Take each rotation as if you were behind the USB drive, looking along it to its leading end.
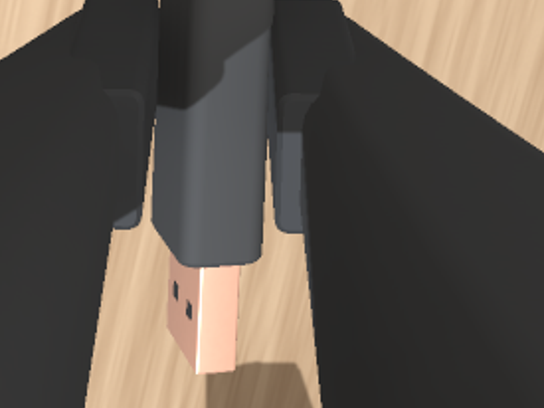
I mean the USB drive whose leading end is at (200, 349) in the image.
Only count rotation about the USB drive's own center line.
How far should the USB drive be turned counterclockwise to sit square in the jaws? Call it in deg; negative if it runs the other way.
-17

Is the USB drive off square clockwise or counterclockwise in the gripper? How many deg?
Counterclockwise, 17 degrees
